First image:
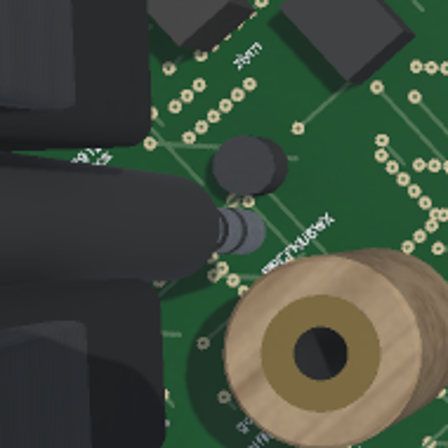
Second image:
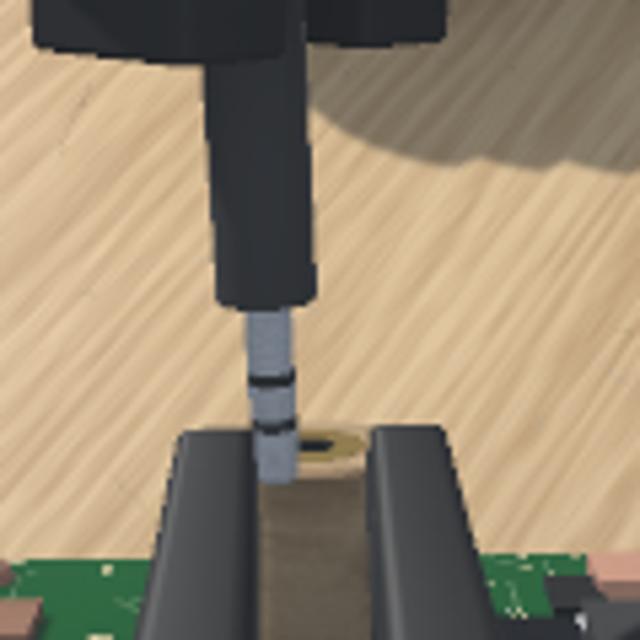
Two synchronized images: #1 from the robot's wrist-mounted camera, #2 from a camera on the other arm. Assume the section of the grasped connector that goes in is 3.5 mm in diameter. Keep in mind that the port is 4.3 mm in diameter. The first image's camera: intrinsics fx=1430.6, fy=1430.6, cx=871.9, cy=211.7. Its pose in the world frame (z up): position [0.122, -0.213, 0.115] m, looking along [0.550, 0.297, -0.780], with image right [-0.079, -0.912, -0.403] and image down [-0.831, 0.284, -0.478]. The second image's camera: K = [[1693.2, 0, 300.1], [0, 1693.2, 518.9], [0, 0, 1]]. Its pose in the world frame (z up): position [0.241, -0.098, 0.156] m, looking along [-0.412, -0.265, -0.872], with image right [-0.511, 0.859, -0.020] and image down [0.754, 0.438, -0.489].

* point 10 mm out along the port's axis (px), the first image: (274, 369)
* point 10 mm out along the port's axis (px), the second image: (307, 325)
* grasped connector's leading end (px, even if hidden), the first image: (245, 231)
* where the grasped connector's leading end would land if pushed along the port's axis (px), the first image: (248, 231)
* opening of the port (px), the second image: (309, 445)
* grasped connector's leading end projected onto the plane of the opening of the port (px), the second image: (277, 488)
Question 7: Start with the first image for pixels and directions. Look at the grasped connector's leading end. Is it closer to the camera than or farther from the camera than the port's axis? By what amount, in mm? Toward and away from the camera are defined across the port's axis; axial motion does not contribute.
4 mm farther
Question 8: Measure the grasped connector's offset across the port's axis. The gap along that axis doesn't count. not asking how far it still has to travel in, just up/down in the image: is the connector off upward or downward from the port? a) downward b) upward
b
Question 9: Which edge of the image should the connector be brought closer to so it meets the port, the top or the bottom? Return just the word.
bottom
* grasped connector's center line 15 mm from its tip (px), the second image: (266, 285)
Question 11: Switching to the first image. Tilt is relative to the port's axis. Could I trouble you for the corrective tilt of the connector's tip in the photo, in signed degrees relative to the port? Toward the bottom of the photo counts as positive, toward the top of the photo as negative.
-3°
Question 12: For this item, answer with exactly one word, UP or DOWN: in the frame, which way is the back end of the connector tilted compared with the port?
UP
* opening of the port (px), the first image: (321, 353)
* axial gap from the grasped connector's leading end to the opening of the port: 1 mm
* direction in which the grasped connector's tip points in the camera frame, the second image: [0.05, 0.93, 0.37]
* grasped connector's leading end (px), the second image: (276, 479)
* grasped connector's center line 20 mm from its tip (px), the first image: (124, 225)
